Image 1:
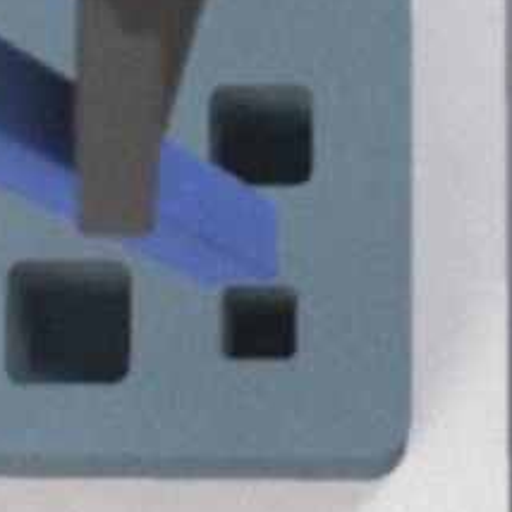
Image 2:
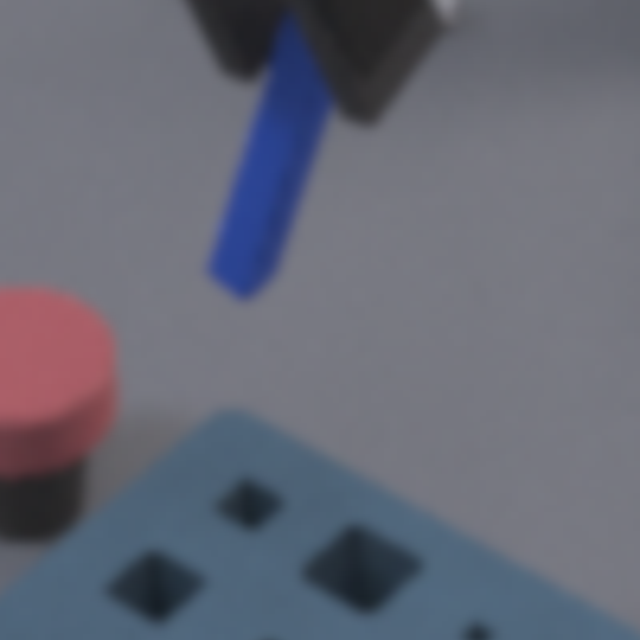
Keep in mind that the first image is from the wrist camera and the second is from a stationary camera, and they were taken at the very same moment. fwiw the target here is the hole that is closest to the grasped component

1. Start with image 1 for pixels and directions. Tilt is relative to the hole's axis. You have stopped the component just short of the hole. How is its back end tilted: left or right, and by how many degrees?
Left, 16°
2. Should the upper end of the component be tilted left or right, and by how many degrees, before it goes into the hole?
Right, 16 degrees
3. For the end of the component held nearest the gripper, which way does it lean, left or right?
left
